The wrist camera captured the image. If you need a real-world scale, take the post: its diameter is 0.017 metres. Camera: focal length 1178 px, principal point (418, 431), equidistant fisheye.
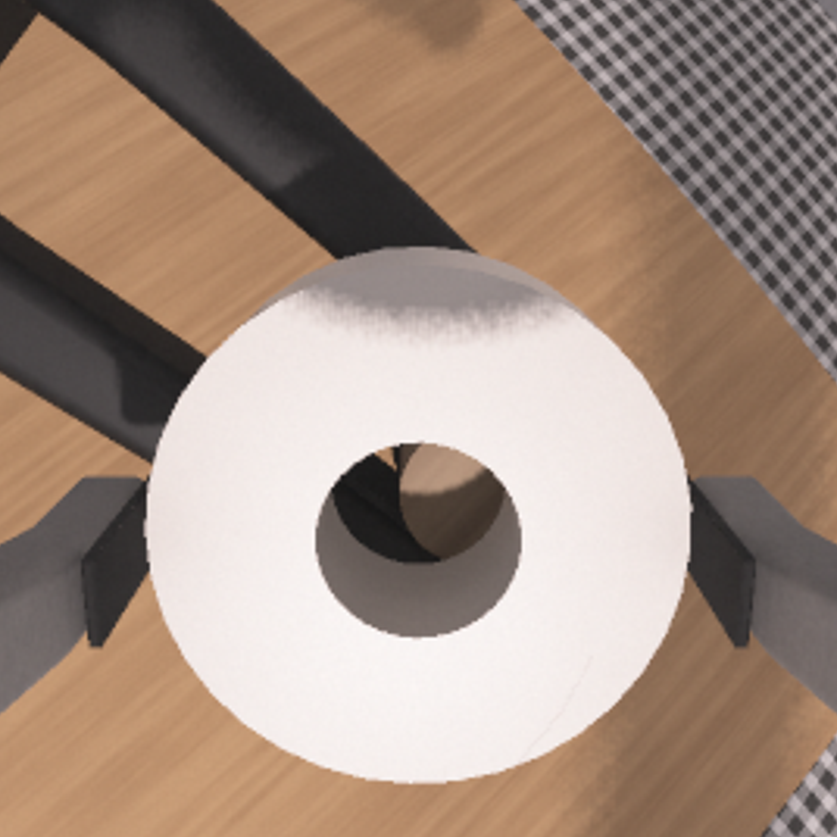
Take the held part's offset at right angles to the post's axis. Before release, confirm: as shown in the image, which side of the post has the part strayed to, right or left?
Left
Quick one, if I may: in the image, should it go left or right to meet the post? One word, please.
right
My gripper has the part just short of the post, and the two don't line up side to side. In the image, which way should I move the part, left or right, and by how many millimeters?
Right, 6.1 mm
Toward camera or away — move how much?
2.4 mm away from the camera.
